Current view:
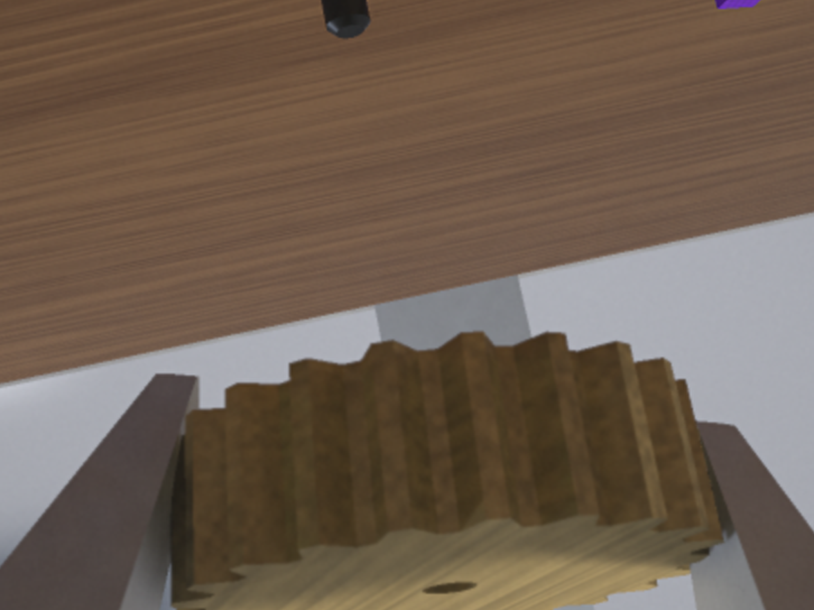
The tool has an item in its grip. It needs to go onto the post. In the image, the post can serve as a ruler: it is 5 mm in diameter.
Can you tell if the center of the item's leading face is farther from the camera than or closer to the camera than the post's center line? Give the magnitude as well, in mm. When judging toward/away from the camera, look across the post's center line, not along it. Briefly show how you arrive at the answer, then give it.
Leading end at (432, 434), post at (350, 31)
Gap along the axis ≈ 44.7 mm
Pushed straight on, it lands at (352, 41)
Its miss has a component of 9.8 px farther from the camera
Scale that way ≈ 3.78 px/mm
Offset = 9.8 / 3.78 = 2.6 mm
Answer: 2.6 mm farther

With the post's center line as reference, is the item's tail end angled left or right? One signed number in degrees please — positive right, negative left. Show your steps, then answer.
Leading end at (432, 434)
10 mm back along its center line: (443, 531)
If it were straight, that would be at (452, 532)
The difference has a component of 8.1 px left
At about 10.0 px/mm, that's 8.1 / 10.0 = 0.8 mm
Its tail end leans asin(0.8 / 10) = 5° that way, so its leading end points right
Answer: -5

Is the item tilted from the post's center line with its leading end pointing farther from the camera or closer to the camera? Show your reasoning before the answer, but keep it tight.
If it were straight, the item would be seen about 86° from end-on
It's seen about 72° from end-on
Its tail end leans 86 - 72 = 14° closer to the camera, so its leading end points farther from the camera
Answer: Farther
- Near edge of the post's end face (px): (348, 25)
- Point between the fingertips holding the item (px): (444, 422)
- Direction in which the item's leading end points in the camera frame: [-0.11, -0.87, 0.47]
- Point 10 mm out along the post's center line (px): (366, 115)
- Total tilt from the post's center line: 15°
